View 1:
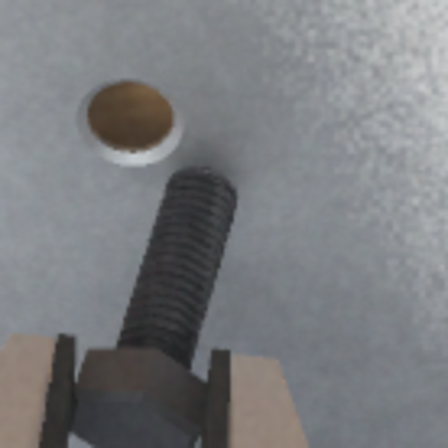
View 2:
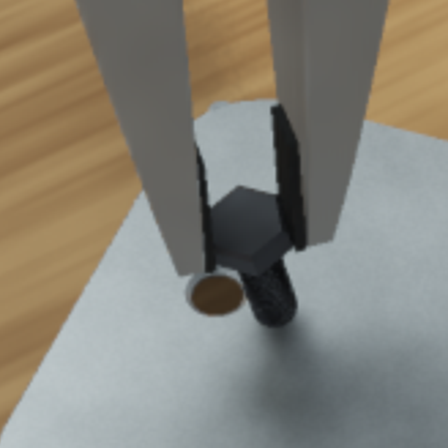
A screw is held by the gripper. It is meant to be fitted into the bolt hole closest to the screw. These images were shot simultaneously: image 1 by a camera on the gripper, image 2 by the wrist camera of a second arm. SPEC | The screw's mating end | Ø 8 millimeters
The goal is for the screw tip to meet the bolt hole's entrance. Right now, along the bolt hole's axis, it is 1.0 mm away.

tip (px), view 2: x=275, y=308
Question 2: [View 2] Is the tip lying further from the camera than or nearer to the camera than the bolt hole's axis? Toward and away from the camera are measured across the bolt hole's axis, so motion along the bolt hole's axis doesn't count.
nearer
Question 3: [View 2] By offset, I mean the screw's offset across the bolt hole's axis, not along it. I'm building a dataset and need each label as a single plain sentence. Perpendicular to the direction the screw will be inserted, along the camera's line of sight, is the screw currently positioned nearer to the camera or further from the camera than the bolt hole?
It is positioned nearer to the camera.
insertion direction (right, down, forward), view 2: [0.07, 0.70, 0.72]
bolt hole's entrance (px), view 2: x=217, y=291
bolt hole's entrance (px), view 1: x=129, y=123
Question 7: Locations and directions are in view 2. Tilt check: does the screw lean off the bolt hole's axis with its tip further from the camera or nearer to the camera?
further
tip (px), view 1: x=203, y=190
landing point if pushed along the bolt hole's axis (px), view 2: x=275, y=311
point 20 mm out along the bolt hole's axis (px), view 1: x=113, y=257
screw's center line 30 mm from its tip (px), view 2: x=245, y=223
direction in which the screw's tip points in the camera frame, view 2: [0.19, 0.52, 0.83]
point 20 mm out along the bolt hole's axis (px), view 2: x=210, y=215
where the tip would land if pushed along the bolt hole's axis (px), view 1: x=203, y=184
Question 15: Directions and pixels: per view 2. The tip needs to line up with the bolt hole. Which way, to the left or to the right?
left
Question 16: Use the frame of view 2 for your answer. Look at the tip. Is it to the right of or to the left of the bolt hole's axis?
right
